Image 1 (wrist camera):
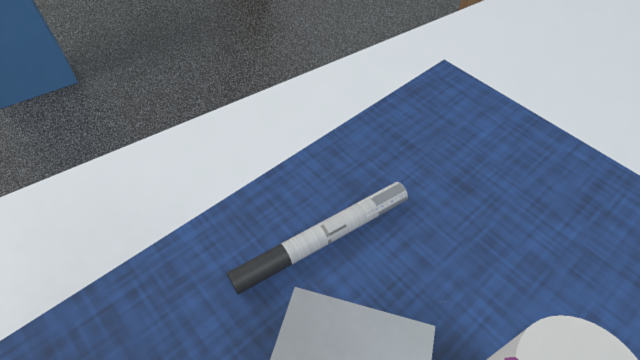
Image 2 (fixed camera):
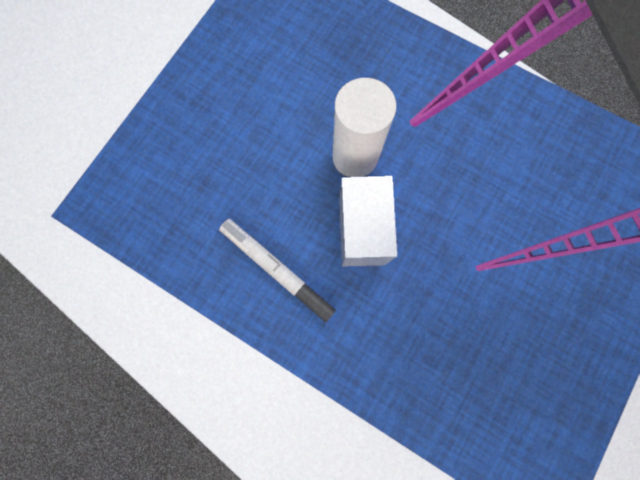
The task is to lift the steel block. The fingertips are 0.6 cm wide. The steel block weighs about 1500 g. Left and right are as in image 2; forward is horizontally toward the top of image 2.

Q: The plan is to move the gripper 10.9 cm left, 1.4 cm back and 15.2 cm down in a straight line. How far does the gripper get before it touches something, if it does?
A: About 11.5 cm
